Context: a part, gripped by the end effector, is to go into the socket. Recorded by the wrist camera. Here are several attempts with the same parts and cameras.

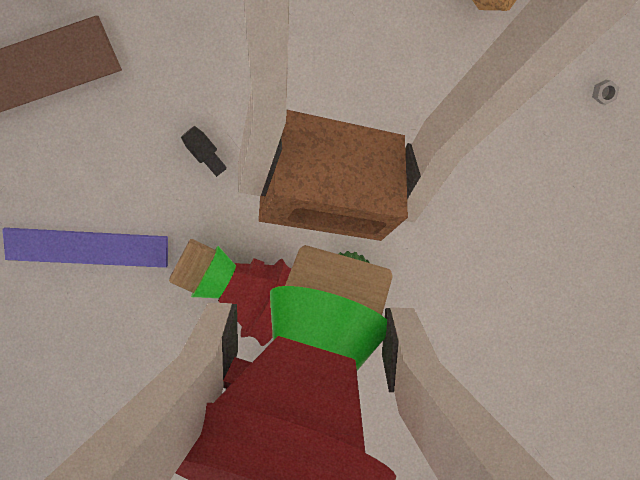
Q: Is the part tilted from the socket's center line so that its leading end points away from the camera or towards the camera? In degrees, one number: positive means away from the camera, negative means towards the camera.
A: +11
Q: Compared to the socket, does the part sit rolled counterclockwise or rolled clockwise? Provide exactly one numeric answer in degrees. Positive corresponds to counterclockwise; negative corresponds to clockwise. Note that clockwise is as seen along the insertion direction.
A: +18
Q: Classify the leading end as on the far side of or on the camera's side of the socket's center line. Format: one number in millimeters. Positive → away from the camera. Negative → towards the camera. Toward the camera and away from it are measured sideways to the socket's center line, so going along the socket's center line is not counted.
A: +0.9
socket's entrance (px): [337, 222]
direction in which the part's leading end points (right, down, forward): [0.29, -0.81, 0.51]

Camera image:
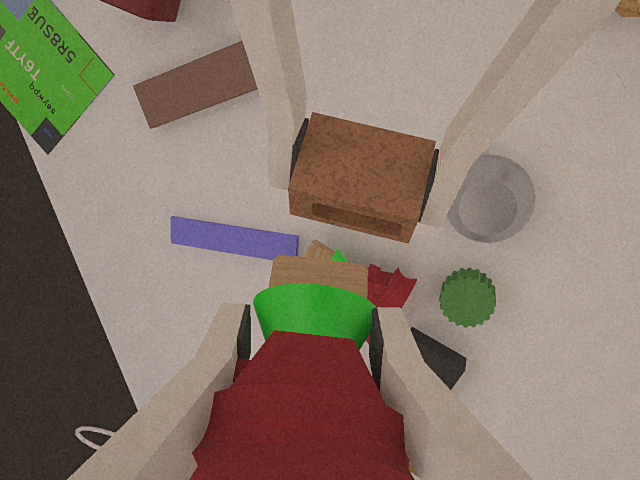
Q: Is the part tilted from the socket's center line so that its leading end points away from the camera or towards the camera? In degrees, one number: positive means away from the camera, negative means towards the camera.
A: +25
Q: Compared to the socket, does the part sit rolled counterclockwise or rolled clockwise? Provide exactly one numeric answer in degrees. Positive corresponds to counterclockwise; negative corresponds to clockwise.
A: 0
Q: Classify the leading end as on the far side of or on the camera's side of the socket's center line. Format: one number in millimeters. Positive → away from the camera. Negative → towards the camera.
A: -3.3
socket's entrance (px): [356, 219]
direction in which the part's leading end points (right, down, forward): [0.07, -0.69, 0.72]

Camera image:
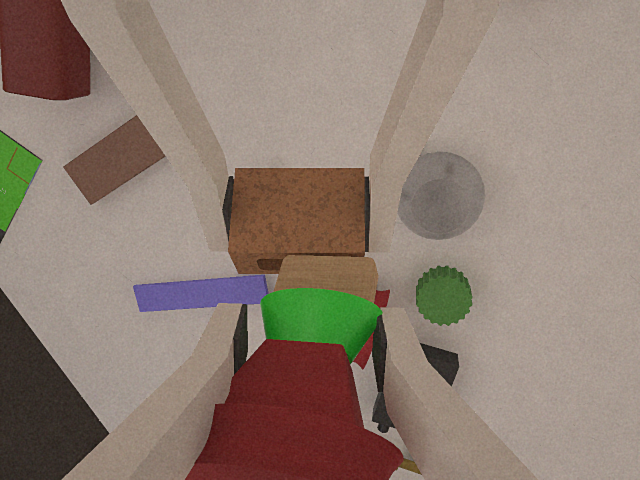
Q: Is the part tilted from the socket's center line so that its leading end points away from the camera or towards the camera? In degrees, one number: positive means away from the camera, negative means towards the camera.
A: +15
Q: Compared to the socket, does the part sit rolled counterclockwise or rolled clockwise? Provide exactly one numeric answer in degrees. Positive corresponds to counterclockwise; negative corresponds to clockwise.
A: +12
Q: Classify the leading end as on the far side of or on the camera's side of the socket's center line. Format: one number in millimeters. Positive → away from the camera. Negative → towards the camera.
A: -8.7
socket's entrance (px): [304, 264]
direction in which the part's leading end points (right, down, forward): [0.20, -0.78, 0.60]

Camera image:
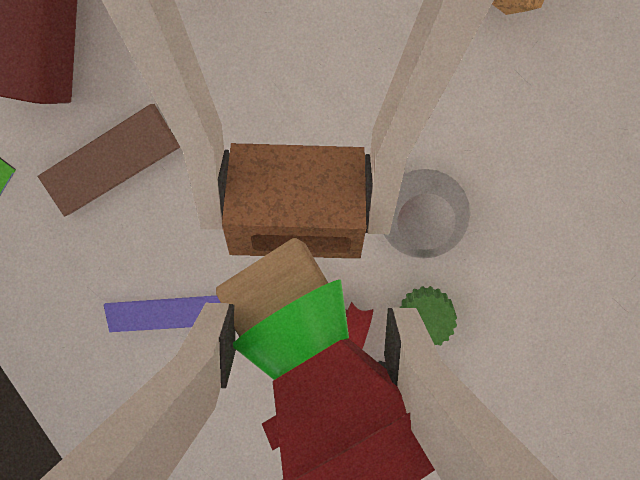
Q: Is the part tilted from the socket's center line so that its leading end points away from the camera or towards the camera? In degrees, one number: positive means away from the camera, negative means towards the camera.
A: -10
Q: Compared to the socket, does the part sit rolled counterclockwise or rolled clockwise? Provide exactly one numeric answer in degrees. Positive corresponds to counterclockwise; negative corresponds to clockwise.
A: +19
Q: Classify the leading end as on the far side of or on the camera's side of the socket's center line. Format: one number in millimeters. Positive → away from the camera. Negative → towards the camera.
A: -3.6
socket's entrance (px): [301, 244]
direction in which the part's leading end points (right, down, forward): [-0.50, -0.84, 0.23]

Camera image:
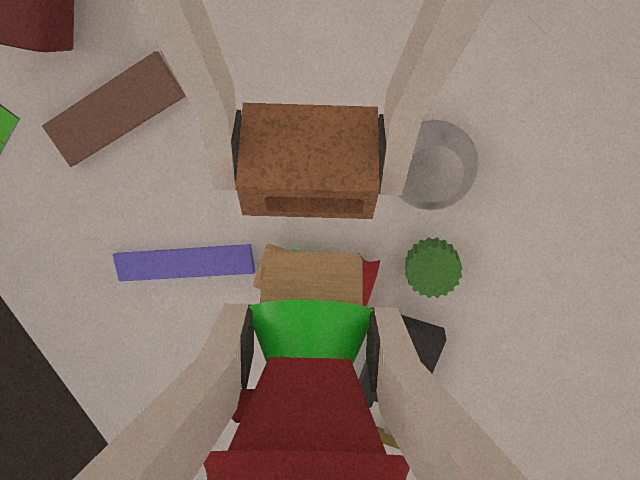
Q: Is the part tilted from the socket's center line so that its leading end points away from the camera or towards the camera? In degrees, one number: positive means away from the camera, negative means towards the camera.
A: 0
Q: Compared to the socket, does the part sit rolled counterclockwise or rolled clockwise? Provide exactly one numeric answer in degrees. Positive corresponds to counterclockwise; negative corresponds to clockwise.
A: 0
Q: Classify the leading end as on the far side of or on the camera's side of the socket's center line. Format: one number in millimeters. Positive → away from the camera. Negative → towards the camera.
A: 0.0
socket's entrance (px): [314, 205]
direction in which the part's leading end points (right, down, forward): [0.02, -0.93, 0.37]

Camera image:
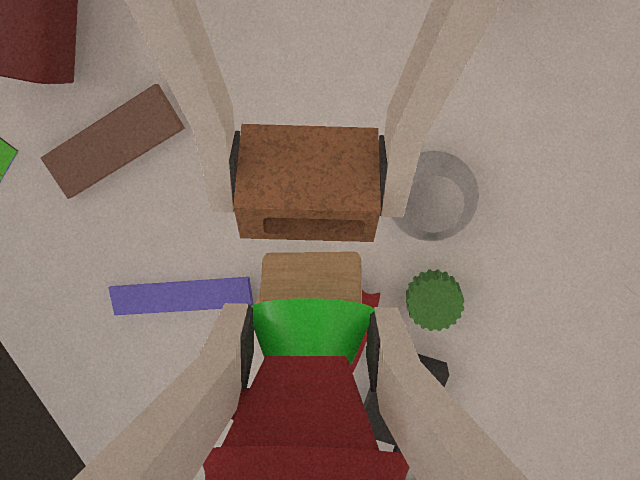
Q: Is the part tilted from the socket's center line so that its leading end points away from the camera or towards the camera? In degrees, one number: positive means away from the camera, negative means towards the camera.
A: -2
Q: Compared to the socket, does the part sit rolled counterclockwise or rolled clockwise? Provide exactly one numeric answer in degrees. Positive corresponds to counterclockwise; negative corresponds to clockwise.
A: +7
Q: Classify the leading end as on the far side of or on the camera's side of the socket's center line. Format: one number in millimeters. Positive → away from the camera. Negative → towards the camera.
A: +3.1
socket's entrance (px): [313, 227]
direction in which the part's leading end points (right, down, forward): [0.03, -0.91, 0.41]

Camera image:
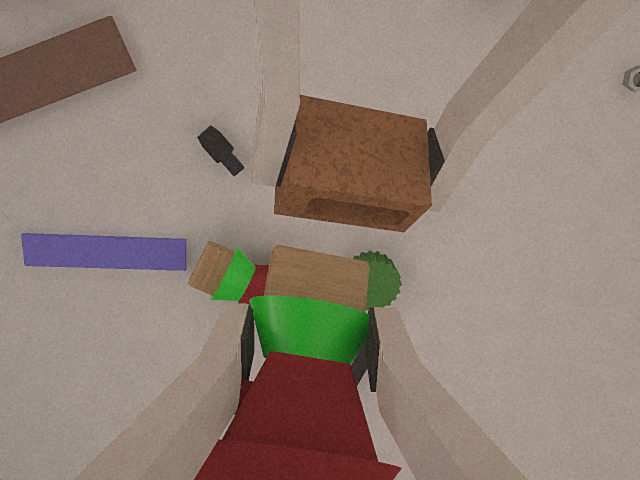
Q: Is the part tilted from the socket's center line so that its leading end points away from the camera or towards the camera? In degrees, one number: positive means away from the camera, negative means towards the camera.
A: +1
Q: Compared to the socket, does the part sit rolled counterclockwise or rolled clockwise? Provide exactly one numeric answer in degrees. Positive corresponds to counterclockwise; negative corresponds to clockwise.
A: +5
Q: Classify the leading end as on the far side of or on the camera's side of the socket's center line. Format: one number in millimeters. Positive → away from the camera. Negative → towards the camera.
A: +7.5
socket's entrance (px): [356, 212]
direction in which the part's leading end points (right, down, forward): [0.12, -0.91, 0.39]

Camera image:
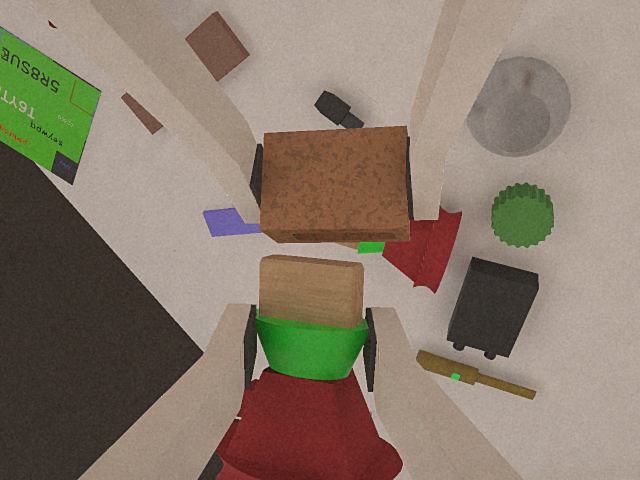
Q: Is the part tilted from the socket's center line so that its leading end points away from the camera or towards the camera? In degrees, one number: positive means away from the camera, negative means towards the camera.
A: -19
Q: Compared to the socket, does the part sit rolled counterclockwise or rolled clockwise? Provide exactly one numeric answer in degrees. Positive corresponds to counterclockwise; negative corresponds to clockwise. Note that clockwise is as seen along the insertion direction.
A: +12
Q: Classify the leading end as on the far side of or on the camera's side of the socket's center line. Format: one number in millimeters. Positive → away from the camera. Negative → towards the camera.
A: -9.7
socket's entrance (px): [344, 236]
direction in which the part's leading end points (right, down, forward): [0.03, -0.99, -0.14]
